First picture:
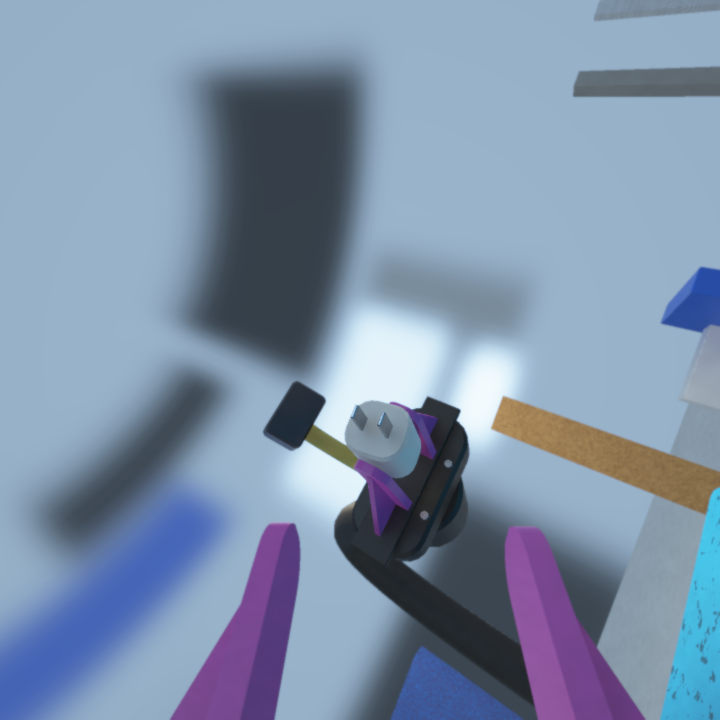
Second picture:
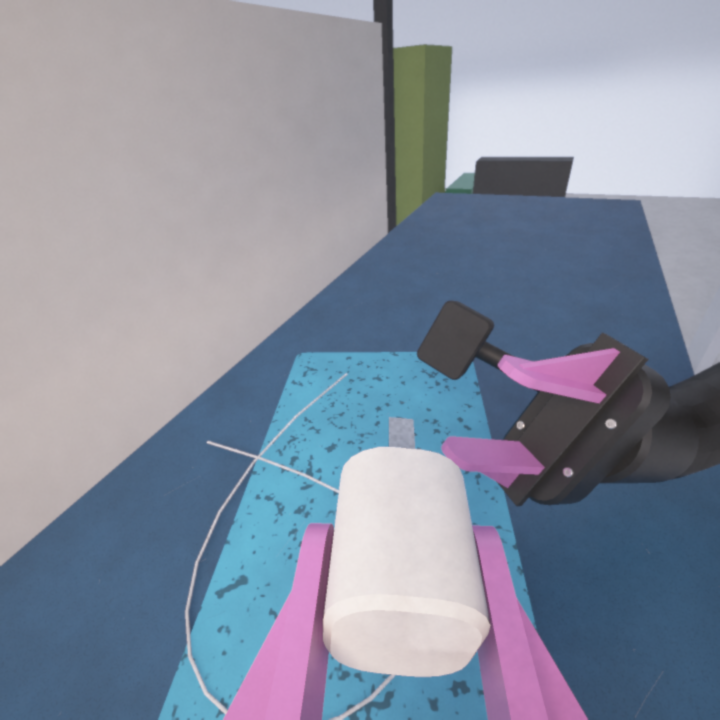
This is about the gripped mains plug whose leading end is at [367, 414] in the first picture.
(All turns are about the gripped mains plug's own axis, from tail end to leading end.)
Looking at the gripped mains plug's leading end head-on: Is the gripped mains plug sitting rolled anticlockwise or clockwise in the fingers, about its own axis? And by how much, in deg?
8° anticlockwise

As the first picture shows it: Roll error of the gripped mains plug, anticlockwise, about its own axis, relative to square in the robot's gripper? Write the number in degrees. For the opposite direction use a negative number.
8

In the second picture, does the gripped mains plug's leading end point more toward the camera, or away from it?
Away

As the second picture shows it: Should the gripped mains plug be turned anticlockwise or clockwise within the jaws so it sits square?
Anticlockwise

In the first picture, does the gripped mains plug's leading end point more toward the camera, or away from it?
Toward
